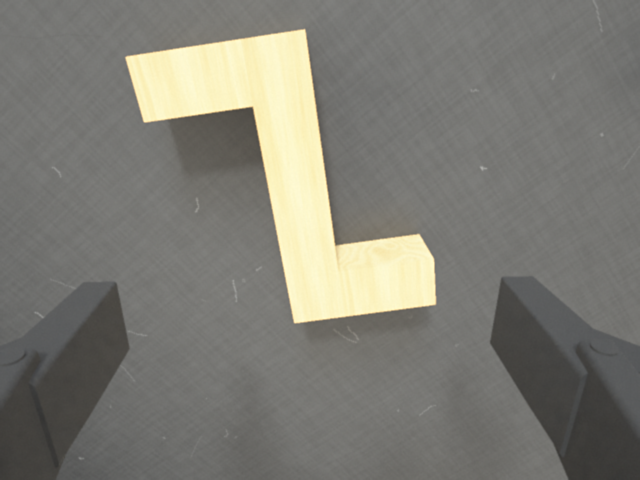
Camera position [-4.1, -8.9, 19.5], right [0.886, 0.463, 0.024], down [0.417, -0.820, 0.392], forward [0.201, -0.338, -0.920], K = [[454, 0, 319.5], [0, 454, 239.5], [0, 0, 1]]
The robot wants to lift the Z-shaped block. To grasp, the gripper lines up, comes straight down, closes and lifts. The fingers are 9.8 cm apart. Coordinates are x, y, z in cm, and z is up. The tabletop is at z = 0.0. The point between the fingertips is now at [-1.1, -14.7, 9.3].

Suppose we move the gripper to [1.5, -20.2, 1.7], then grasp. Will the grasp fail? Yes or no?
Yes

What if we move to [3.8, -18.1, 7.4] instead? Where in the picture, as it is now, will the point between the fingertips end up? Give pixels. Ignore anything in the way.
[390, 413]

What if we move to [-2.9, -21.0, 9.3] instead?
[162, 450]

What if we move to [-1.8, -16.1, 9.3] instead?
[262, 344]

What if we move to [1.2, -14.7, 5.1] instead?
[367, 275]

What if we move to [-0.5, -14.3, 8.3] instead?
[333, 294]

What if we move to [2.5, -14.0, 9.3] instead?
[438, 346]

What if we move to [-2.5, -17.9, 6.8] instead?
[227, 332]

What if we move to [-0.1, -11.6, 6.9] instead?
[385, 203]
